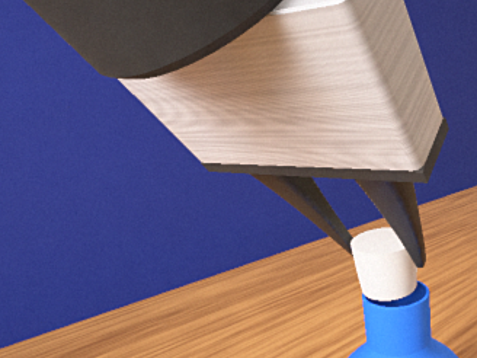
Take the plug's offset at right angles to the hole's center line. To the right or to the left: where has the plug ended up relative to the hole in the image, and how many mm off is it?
To the left, 3.2 mm
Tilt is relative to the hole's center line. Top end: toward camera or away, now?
toward
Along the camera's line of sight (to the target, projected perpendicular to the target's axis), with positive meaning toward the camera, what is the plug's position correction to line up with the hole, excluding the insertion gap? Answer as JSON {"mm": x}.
{"mm": 2.7}
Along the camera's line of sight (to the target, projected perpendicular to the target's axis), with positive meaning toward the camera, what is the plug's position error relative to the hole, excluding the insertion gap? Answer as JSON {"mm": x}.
{"mm": -2.7}
